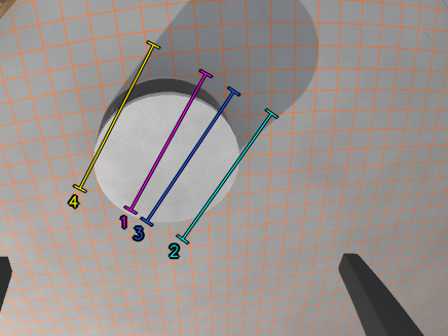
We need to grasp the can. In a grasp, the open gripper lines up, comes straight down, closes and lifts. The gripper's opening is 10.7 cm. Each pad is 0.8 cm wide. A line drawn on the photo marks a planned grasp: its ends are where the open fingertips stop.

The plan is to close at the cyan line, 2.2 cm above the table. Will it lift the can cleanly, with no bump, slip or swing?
No
